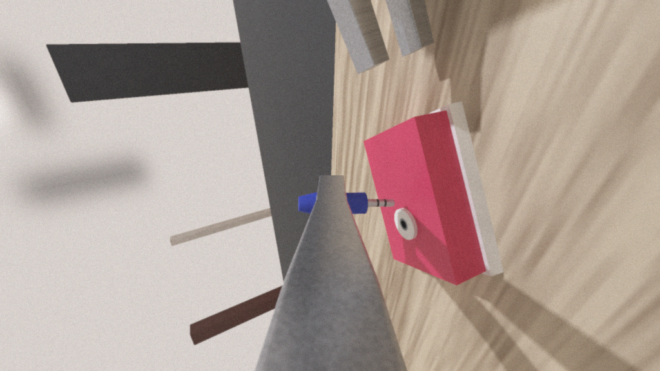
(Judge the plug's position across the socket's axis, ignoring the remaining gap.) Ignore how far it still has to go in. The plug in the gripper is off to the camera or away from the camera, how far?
To the camera, 6 mm.
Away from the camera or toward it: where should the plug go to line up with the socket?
Away from it
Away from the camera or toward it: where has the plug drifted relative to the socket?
Toward it
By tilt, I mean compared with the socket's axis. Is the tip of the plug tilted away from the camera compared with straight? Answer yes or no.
no
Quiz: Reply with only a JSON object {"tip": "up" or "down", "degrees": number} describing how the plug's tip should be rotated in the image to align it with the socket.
{"tip": "up", "degrees": 16}
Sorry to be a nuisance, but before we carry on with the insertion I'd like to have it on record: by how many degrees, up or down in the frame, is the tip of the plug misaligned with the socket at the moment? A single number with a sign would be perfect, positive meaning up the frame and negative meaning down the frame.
-16°
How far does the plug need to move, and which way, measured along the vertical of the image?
11 mm toward the bottom
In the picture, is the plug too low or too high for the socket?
It's too high in the picture.
